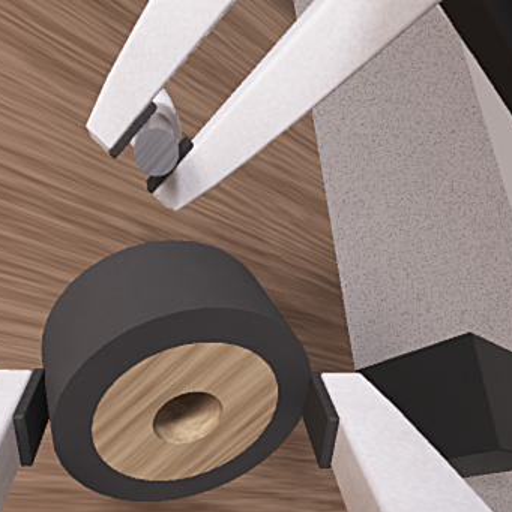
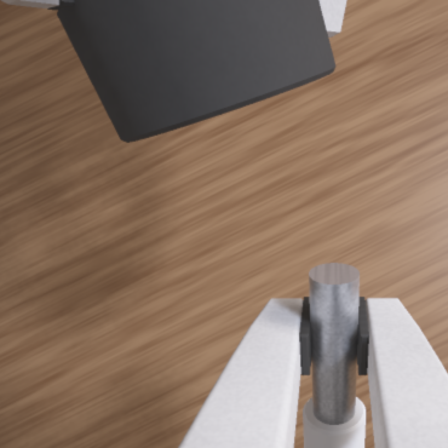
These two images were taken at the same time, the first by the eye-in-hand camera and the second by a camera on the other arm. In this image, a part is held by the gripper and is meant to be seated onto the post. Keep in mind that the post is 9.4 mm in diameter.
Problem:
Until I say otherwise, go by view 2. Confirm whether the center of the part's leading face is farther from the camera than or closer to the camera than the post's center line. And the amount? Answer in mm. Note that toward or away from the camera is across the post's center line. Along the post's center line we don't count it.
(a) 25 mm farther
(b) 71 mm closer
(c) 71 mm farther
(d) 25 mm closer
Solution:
a
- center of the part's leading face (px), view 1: (158, 341)
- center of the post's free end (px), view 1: (156, 152)
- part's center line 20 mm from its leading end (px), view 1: (186, 413)
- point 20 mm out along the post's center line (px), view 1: (157, 171)
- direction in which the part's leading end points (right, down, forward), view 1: [-0.27, -0.64, 0.72]
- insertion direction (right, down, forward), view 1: [-0.06, -0.51, 0.86]
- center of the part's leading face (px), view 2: (231, 105)
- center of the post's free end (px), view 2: (334, 273)
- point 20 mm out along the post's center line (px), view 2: (334, 162)
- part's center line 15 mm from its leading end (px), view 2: (199, 21)
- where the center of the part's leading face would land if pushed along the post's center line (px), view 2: (244, 231)
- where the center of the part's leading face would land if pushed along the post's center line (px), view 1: (156, 289)

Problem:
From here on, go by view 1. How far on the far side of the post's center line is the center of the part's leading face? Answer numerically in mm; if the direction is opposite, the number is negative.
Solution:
31

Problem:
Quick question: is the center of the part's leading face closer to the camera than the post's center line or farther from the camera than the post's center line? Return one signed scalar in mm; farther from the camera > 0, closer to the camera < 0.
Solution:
31

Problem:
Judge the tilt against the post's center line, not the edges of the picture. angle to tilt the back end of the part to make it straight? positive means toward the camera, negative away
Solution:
+11°
